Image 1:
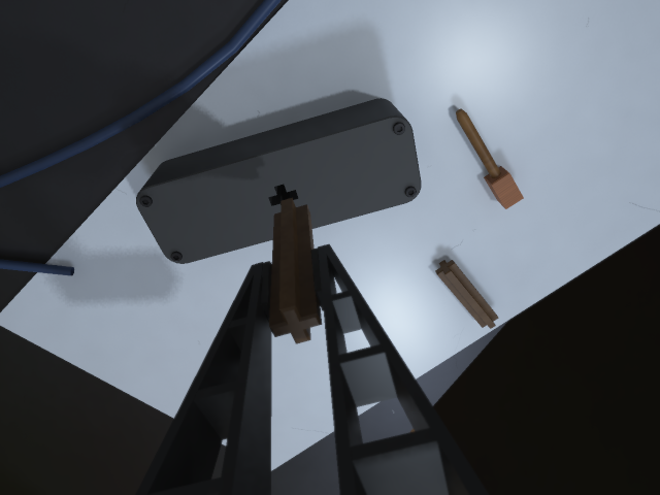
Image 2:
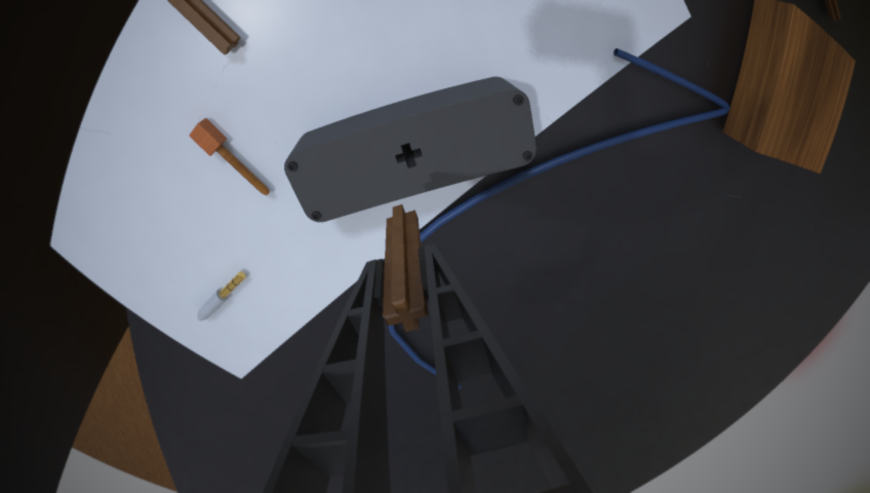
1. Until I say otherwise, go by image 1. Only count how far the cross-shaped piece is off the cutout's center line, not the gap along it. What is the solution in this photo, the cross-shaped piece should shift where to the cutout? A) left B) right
A
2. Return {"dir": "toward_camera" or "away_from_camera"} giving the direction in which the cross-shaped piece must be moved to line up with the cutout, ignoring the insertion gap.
{"dir": "away_from_camera"}
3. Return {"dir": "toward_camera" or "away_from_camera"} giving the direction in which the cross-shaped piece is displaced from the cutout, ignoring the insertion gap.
{"dir": "toward_camera"}
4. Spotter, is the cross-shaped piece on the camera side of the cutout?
Yes
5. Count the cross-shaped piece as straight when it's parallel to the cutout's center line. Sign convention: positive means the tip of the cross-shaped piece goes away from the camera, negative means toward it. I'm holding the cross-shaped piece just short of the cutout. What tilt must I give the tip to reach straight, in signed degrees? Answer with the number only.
2
